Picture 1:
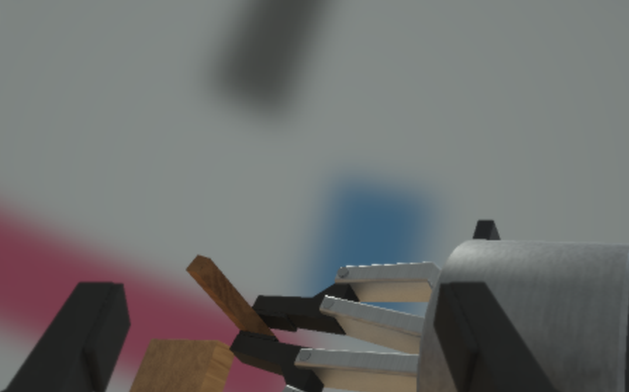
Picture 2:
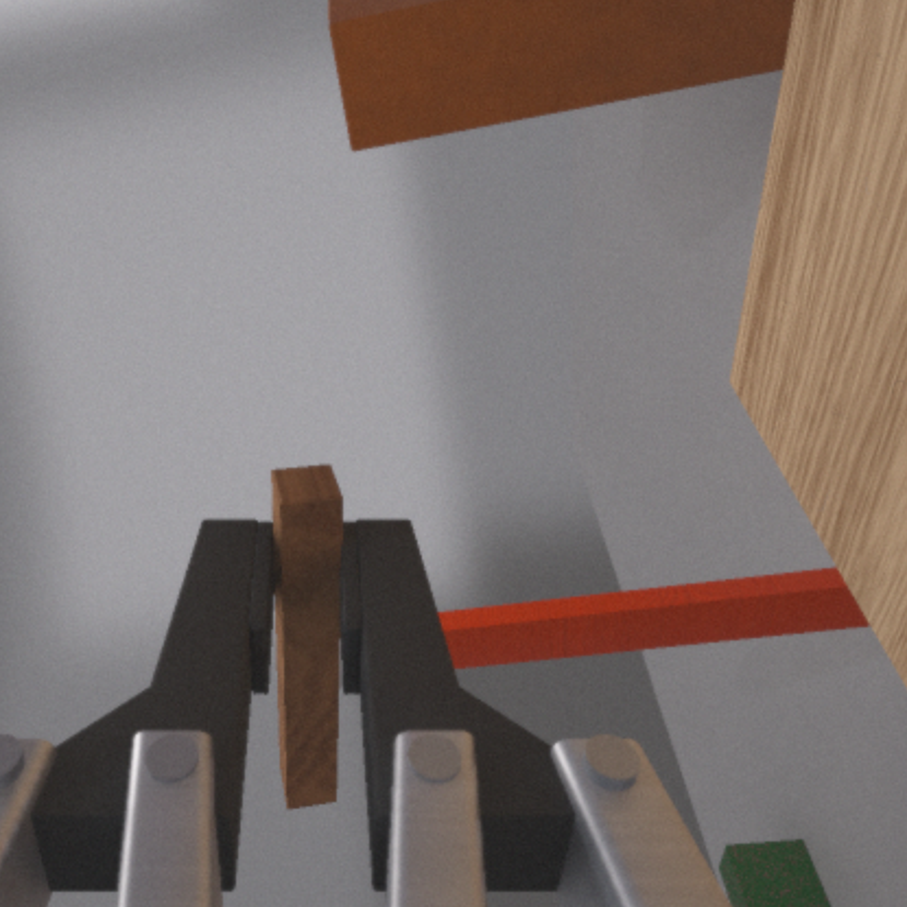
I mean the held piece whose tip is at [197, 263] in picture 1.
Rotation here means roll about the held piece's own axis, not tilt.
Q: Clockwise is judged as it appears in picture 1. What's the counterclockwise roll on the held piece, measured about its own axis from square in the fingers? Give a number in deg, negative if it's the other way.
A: -10
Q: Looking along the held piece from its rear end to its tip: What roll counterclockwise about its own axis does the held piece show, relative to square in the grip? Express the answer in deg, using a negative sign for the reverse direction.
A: 10
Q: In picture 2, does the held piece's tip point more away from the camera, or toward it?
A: away
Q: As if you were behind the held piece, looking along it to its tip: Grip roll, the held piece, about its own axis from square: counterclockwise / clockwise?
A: counterclockwise
